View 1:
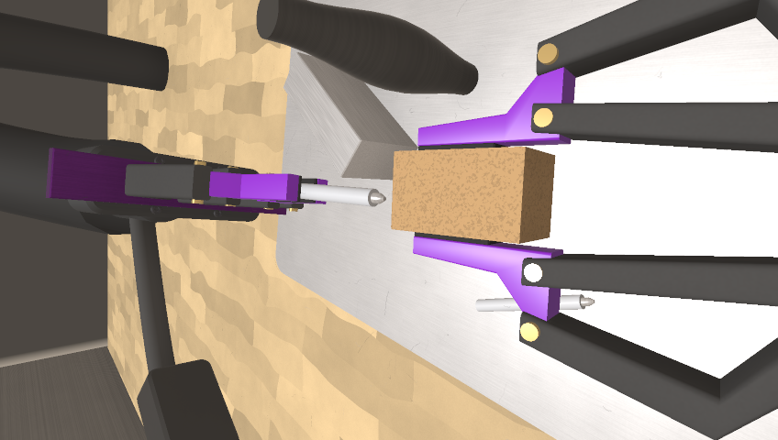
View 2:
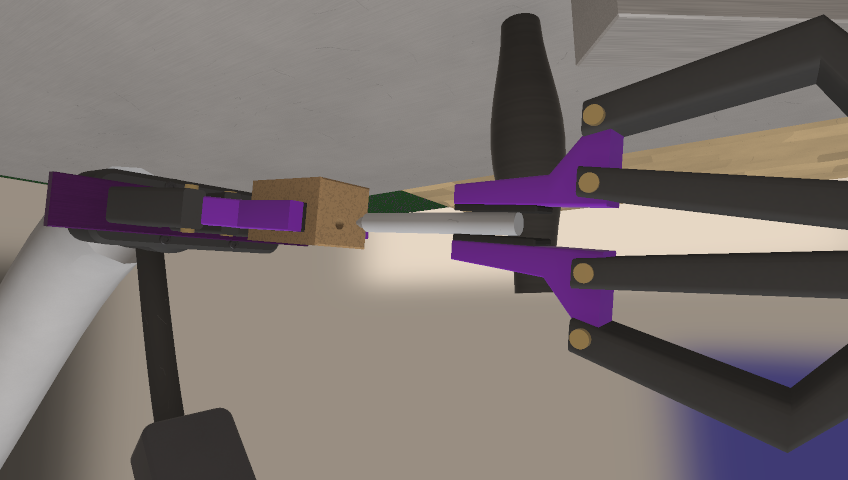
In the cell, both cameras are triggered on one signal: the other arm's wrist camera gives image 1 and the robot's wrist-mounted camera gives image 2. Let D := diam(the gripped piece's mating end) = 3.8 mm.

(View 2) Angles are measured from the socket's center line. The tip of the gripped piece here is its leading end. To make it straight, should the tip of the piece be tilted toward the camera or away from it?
The tip should be tilted 2° away from the camera.

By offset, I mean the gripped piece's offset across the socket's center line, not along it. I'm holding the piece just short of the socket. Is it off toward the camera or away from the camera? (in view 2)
It's off toward the camera.

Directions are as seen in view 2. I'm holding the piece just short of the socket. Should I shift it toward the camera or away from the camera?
I should shift it away from the camera.

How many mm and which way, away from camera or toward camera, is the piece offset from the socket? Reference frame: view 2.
1 mm toward the camera.

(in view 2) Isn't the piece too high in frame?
Yes
